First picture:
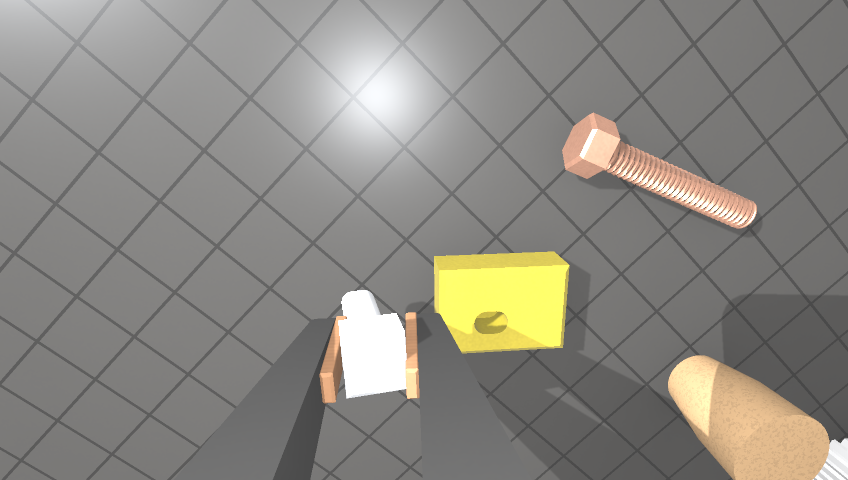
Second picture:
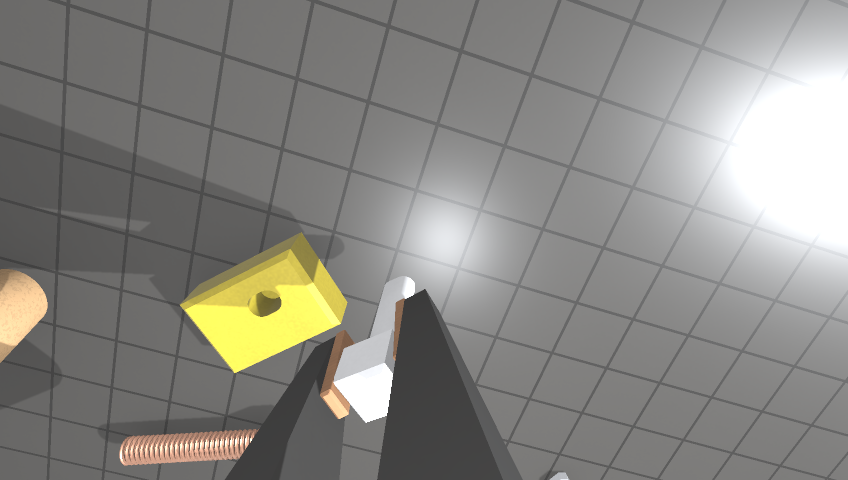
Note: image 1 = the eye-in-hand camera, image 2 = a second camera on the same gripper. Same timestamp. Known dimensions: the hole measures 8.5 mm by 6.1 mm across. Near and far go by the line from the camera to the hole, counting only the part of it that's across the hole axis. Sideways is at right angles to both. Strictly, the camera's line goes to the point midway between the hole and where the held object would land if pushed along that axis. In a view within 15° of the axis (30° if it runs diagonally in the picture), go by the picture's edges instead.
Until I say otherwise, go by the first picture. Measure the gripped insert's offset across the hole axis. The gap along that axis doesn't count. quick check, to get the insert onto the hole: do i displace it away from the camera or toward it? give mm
away from the camera, 15.5 mm
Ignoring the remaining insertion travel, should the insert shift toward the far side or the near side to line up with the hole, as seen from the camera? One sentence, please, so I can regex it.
It should shift toward the far side.
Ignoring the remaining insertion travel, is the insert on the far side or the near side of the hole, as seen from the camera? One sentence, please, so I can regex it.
It is on the near side.
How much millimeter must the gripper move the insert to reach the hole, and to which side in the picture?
29.3 mm to the right
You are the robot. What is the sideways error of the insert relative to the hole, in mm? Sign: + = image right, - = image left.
-29.3 mm
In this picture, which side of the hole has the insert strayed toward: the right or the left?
It has strayed toward the left.
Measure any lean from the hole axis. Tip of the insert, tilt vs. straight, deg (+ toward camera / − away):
-2°
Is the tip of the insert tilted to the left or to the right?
The tip is tilted to the left.
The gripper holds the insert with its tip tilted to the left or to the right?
The tip is tilted to the left.
